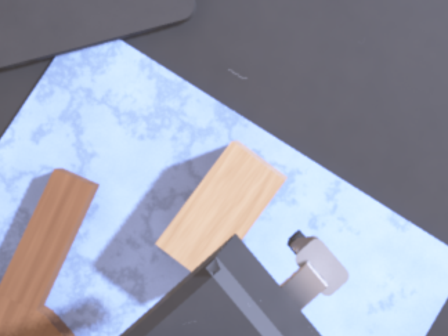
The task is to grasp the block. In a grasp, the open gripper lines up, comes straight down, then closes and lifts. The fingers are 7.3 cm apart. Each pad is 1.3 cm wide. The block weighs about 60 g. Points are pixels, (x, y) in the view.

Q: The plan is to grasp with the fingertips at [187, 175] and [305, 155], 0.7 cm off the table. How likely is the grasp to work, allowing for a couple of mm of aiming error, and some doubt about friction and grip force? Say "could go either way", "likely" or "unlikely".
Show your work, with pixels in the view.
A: Way in: clear.
The fingers overlap it by 2.9 cm from their tips.
They meet a corner or a slope.
That's too steep for friction to hold.
Answer: unlikely
